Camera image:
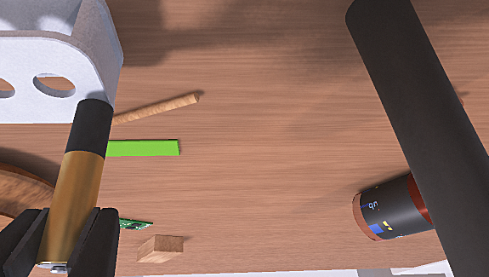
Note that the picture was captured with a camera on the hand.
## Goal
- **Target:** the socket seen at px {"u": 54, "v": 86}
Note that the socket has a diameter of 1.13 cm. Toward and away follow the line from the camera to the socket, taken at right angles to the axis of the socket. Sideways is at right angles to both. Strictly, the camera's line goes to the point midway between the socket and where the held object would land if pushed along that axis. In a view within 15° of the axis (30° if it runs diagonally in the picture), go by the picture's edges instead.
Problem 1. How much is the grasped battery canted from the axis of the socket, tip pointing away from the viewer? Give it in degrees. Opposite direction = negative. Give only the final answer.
-1
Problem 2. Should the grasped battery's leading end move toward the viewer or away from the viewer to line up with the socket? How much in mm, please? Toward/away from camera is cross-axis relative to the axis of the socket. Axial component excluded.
toward, 2.3 mm
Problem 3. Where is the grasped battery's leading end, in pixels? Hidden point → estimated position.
x=96, y=107
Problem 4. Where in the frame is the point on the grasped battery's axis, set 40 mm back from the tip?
x=64, y=247
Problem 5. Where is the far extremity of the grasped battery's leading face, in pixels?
x=93, y=115
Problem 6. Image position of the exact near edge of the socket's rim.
x=56, y=74
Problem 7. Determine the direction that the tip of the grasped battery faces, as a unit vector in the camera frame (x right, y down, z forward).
[-0.03, -0.84, 0.53]
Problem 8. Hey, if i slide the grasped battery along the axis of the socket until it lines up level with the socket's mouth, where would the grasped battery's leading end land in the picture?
x=97, y=101
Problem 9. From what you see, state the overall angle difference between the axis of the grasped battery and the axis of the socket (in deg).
1 degree
